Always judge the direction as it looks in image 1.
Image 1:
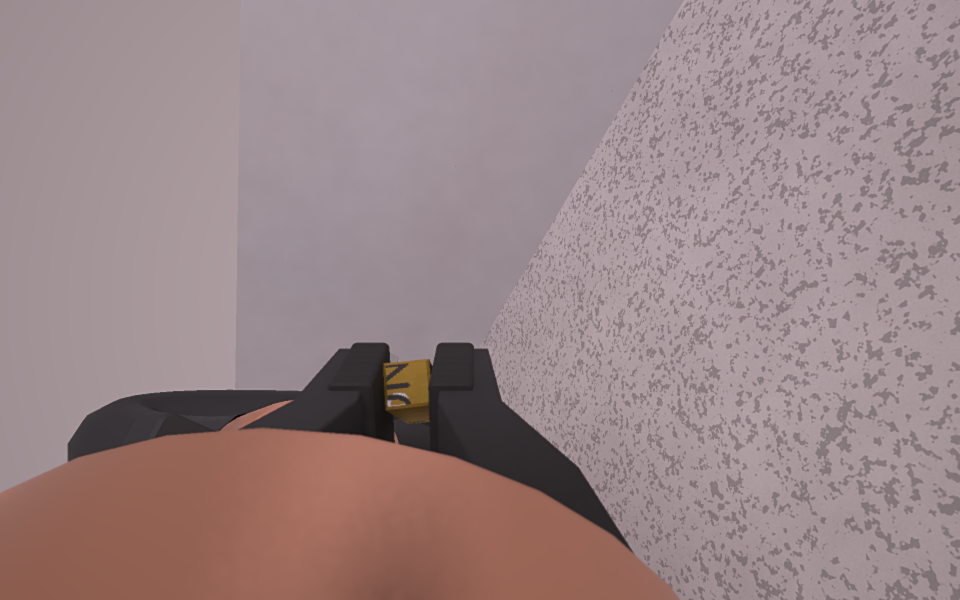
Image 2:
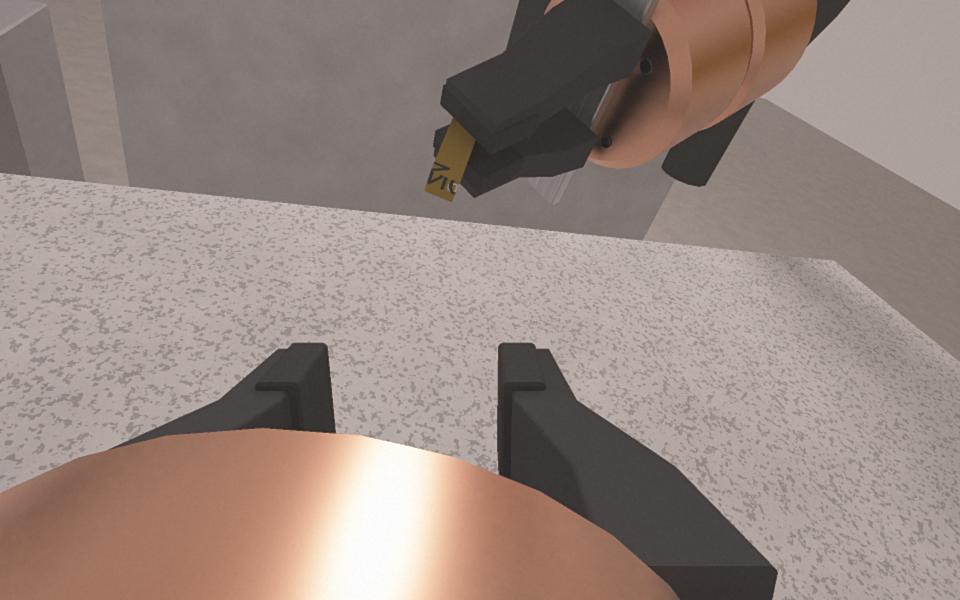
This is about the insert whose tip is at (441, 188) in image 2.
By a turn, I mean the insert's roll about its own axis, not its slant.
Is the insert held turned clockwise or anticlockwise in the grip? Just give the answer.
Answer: anticlockwise
